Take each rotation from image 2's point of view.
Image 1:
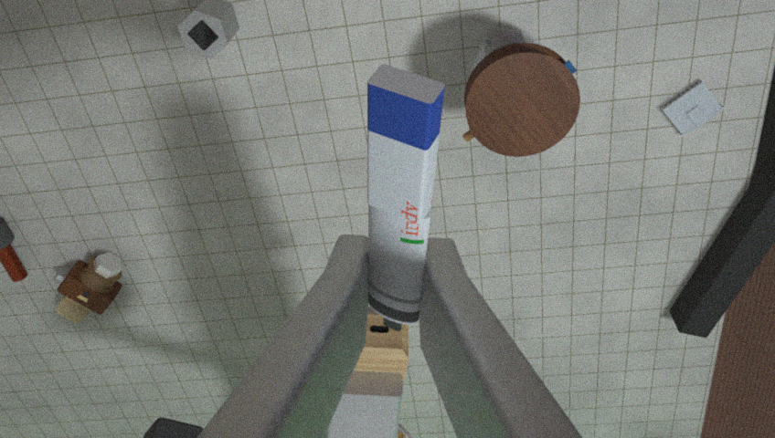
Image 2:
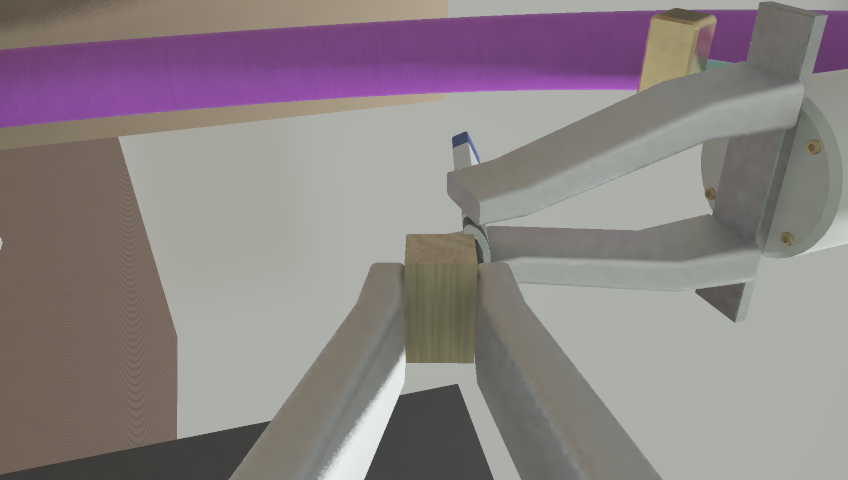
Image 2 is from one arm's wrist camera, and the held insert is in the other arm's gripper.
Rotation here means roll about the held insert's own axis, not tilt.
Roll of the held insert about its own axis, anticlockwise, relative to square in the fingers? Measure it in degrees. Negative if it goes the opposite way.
25
